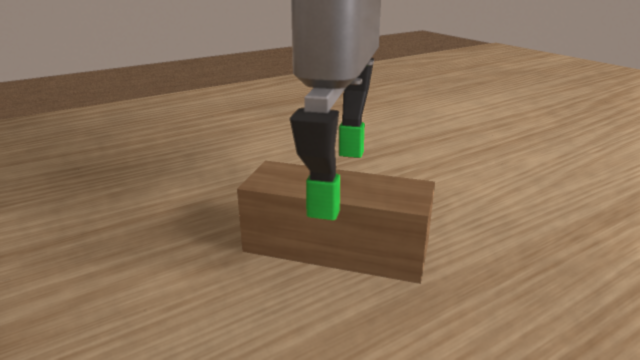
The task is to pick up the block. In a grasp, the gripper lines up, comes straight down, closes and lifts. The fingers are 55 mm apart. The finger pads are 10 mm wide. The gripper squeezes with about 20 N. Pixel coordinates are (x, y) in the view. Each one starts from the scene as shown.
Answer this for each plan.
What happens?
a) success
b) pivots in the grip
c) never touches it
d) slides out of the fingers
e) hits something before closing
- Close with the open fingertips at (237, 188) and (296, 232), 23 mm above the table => d
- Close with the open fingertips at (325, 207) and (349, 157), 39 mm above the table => c
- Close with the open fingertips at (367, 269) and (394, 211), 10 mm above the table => a
